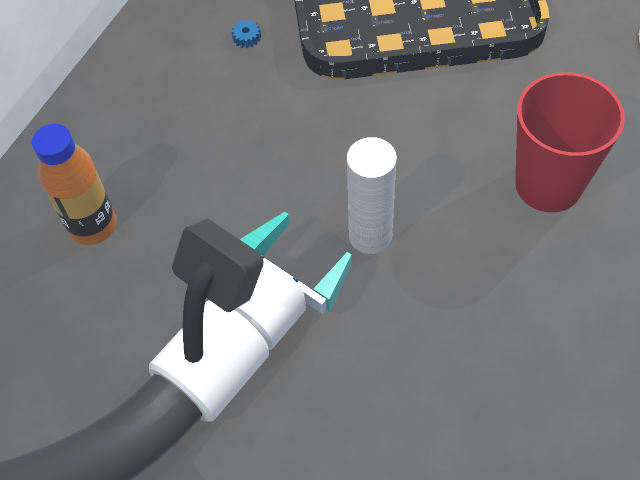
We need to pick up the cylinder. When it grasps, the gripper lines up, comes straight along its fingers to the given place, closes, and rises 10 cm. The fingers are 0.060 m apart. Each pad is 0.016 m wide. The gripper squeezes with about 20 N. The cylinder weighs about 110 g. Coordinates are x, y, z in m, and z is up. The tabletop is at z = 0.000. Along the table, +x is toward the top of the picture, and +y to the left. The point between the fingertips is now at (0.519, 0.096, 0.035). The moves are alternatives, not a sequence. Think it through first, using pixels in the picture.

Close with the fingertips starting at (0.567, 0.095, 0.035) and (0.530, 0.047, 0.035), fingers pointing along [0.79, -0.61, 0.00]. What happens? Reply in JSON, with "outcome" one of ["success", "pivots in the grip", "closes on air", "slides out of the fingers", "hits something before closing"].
Open fingertips: (320, 188) and (378, 223)
Their height above the table: 0.035 m
Way in: a finger hits the cylinder at (371, 227).
Answer: {"outcome": "hits something before closing"}

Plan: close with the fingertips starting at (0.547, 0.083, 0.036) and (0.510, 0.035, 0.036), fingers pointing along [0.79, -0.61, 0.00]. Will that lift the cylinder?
Open fingertips: (334, 207) and (393, 244)
Their height above the table: 0.036 m
Way in: clear.
The fingers overlap it by 0.005 m from their tips.
They only catch its edge, so the first finger pushes it aside.
Answer: No
